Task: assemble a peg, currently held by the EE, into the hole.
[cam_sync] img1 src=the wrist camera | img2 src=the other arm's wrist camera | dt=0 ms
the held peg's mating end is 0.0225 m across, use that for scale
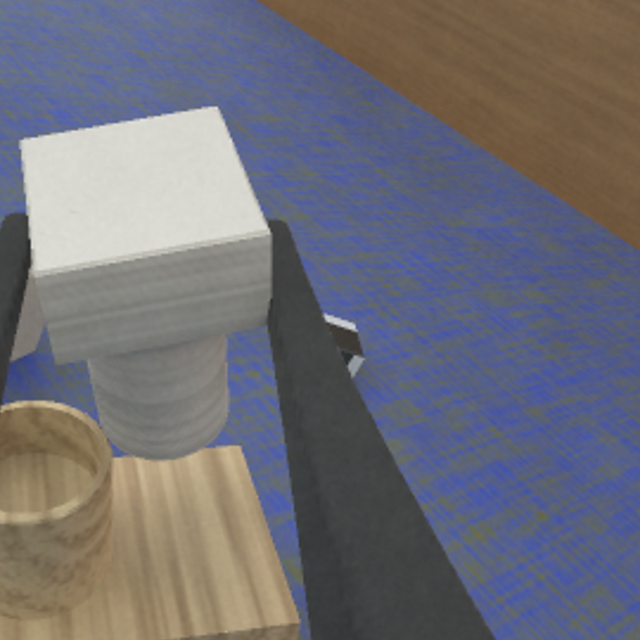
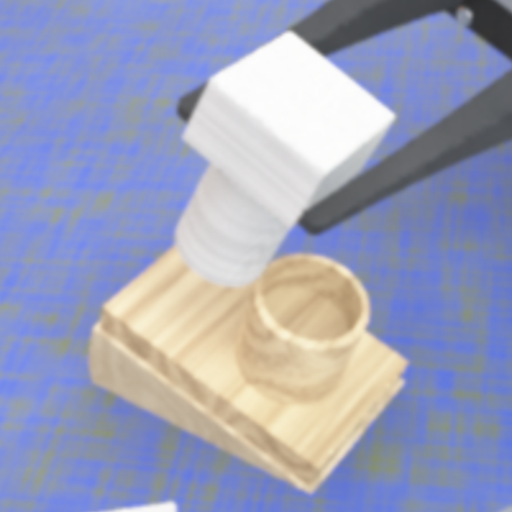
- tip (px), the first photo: (163, 405)
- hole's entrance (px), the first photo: (28, 456)
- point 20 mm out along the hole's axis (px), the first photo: (22, 363)
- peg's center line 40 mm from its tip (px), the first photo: (141, 230)
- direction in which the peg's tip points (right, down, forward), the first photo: [0.09, 0.73, 0.68]
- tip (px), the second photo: (220, 248)
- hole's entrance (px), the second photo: (312, 298)
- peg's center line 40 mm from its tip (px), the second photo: (289, 128)
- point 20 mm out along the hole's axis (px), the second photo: (333, 243)
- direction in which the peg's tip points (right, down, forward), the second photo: [-0.37, 0.62, 0.69]
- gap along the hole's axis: 3.1 mm
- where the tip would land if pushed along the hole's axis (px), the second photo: (218, 256)
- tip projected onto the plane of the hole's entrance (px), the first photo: (162, 418)
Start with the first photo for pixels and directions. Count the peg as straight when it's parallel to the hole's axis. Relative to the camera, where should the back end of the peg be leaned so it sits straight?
Away from the camera
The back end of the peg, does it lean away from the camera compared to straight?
No
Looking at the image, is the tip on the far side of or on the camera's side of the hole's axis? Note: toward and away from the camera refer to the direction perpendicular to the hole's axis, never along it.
far side
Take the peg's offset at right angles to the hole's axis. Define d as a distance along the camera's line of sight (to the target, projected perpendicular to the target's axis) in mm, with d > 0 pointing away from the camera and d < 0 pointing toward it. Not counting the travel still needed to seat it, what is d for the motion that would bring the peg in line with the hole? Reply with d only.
-8.2
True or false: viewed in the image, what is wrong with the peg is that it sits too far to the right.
True
